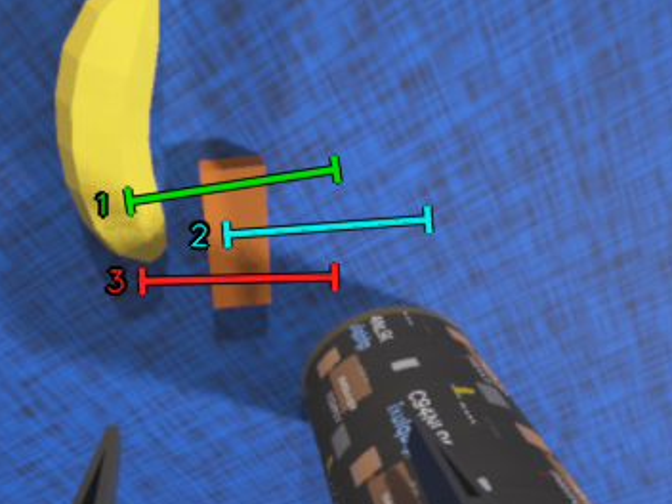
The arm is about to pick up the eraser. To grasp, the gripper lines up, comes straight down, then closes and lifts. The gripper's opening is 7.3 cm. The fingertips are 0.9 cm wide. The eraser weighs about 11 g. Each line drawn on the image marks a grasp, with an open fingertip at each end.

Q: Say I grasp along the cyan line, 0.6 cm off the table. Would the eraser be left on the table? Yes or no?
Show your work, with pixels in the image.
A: Open fingertips: (226, 234) and (428, 219)
Way in: a finger hits the eraser at (228, 252).
Answer: Yes
